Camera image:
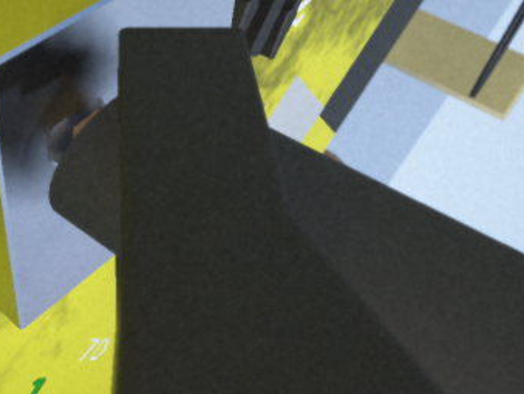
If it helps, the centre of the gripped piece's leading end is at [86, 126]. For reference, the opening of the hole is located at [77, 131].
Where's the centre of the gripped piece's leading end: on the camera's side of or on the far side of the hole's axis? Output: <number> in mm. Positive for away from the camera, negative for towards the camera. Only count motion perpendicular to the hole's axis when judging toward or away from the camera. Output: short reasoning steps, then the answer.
Leading end at [86, 126], hole at [77, 131]
Gap along the axis ≈ 0.3 mm
Pushed straight in, it lands at [85, 125]
Its miss has a component of 3.3 px away from the camera
Scale that way ≈ 3.92 px/mm
Offset = 3.3 / 3.92 = 0.8 mm
Answer: 0.8
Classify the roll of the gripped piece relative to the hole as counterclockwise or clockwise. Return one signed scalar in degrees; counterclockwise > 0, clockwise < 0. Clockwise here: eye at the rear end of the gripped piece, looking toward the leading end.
5
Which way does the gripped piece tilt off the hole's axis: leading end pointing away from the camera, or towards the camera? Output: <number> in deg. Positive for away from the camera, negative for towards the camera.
4
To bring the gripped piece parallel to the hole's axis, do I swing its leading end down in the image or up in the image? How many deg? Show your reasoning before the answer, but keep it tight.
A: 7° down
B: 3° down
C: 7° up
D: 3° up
Leading end at [86, 126]
50 mm back along its center line: [433, 332]
If it were straight, that would be at [421, 356]
The difference has a component of 26.4 px up in the image
At about 9.79 px/mm, that's 26.4 / 9.79 = 2.7 mm
Its rear end leans asin(2.7 / 50) = 3° that way, so its leading end points down in the image
Answer: D
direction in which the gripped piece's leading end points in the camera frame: [-0.71, -0.44, 0.56]
